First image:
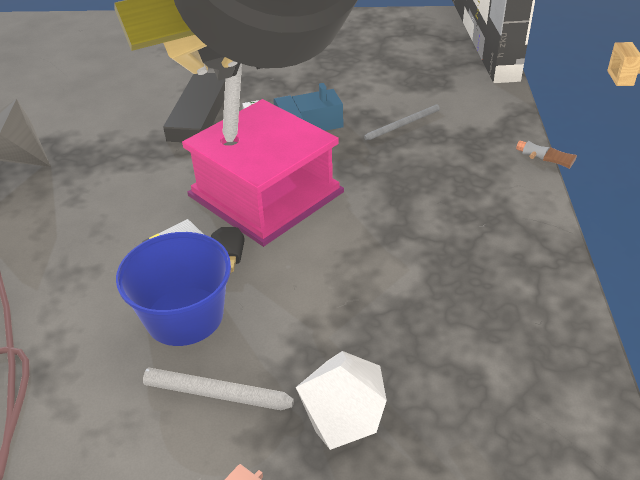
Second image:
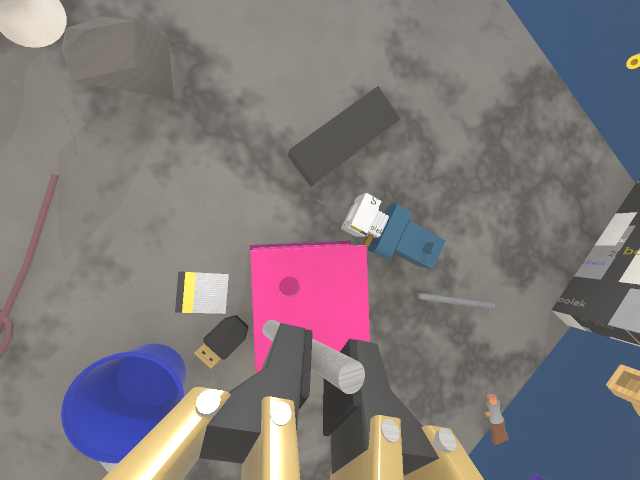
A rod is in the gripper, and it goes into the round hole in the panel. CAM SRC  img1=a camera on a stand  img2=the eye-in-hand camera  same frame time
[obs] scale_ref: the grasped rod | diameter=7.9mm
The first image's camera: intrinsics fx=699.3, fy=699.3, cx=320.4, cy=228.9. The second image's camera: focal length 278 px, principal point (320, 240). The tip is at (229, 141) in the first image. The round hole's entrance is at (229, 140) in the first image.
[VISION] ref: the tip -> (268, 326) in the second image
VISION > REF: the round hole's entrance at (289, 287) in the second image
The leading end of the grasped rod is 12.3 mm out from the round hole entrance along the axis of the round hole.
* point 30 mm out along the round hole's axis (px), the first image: (223, 93)
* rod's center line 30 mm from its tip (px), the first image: (232, 85)
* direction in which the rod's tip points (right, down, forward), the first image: [-0.11, 0.90, 0.42]
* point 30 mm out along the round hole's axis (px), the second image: (295, 299)
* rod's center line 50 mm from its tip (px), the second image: (317, 356)
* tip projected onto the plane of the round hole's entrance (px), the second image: (267, 319)
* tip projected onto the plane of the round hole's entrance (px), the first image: (232, 159)

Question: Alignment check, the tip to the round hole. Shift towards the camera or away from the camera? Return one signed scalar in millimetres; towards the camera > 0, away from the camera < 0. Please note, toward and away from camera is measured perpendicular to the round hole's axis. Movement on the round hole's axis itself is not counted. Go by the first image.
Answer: -19.5

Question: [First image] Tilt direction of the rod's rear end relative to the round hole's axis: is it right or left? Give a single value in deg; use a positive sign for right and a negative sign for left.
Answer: 11

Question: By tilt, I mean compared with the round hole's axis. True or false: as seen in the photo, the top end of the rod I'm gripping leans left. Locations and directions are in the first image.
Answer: False

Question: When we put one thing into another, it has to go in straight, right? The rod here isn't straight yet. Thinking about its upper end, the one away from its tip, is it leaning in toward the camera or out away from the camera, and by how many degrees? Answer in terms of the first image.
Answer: Out away from the camera, 14 degrees.

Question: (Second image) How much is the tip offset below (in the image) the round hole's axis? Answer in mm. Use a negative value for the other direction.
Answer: 16.1
